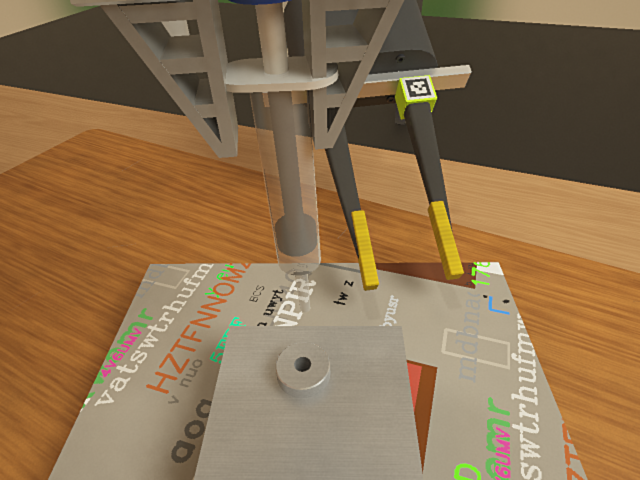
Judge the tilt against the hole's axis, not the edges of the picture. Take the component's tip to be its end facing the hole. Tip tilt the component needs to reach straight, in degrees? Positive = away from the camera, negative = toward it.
-2°

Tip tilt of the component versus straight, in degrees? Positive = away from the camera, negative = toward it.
+2°

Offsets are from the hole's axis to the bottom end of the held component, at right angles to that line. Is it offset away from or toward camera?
Away

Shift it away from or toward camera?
Toward

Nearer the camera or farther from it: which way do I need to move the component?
Nearer the camera.

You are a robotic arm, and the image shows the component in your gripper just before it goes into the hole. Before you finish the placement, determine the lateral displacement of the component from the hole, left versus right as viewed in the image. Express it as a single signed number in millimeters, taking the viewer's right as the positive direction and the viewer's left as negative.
+3 mm

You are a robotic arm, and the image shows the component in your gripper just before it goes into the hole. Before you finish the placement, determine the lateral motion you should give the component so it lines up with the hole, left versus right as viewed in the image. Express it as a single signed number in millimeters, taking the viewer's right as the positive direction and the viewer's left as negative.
-3 mm
